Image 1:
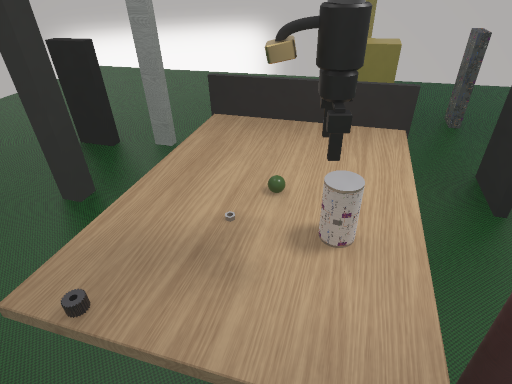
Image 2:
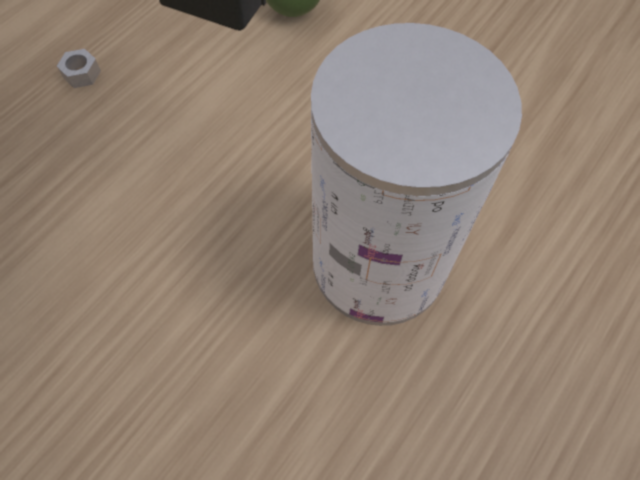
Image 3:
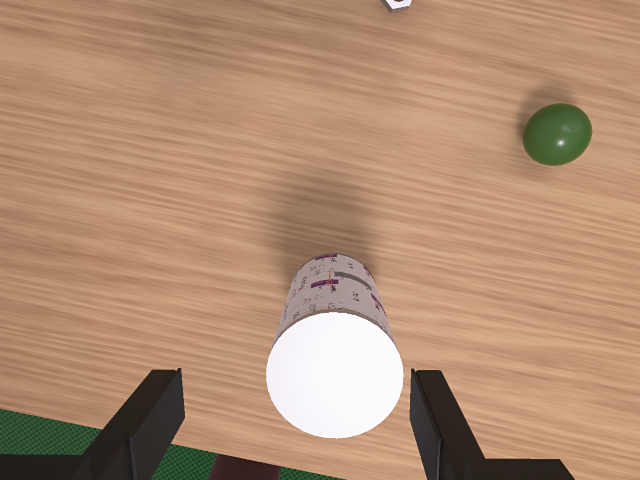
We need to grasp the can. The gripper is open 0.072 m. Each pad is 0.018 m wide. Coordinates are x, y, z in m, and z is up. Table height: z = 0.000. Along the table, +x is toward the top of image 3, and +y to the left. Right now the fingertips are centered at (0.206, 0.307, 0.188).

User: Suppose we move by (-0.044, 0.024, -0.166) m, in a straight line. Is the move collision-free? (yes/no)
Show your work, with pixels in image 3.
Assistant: Path of the gripper's tip: (295, 393) to (282, 322)
Height above the table: 0.188 m to 0.022 m
After 0.070 m, a finger hits the can at (363, 333).
Answer: no

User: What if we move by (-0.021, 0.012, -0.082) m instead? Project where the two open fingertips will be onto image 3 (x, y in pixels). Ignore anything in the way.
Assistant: (217, 342) and (356, 342)
